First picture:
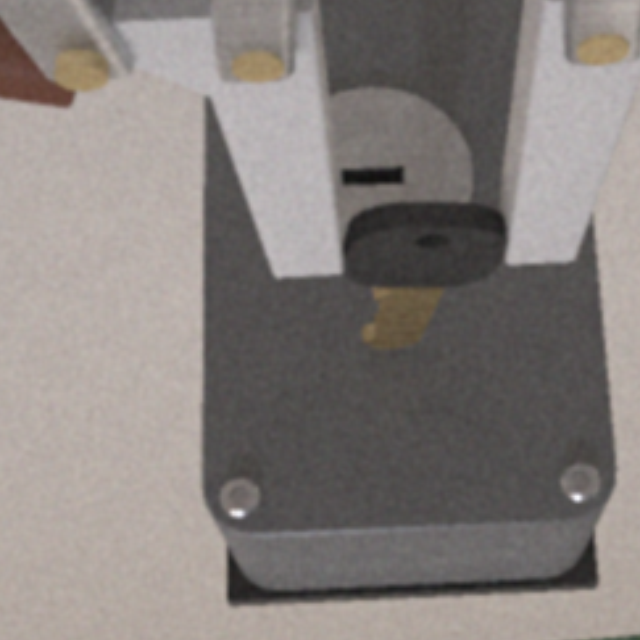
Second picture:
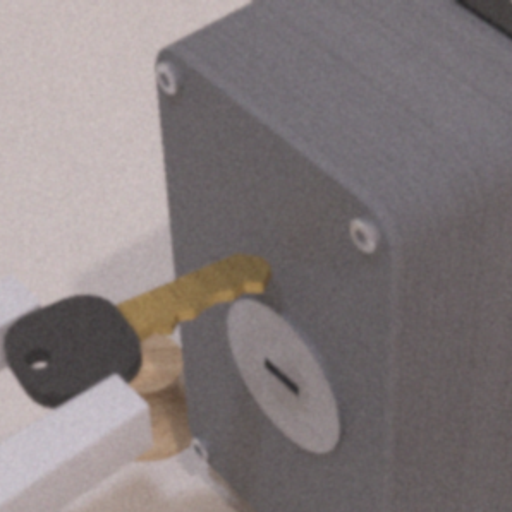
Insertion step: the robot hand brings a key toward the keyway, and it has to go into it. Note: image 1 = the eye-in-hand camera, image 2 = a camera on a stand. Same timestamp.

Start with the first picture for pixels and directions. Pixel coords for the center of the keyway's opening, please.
[372, 176]
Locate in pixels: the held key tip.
[385, 341]
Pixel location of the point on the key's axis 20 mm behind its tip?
[406, 290]
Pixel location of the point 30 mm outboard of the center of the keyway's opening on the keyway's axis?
[366, 76]
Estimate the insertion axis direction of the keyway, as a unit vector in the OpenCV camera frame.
[-0.01, 0.35, 0.94]
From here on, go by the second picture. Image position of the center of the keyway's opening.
[281, 377]
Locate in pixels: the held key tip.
[267, 267]
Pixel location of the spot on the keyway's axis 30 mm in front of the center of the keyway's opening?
[140, 465]
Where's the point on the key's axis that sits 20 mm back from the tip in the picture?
[156, 315]
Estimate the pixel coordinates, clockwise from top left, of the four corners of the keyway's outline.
[264, 355], [299, 387], [299, 398], [264, 367]
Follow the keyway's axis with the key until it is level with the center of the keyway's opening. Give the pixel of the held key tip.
[274, 263]
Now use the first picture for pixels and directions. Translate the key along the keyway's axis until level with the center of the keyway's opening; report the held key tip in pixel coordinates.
[385, 345]
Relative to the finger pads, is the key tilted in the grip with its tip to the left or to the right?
Left
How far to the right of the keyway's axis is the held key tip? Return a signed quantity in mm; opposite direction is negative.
0.4
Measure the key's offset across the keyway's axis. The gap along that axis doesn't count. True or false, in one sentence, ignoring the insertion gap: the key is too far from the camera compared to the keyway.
False, it is not too far from the camera.
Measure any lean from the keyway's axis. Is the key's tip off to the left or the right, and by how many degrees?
The left, 9°
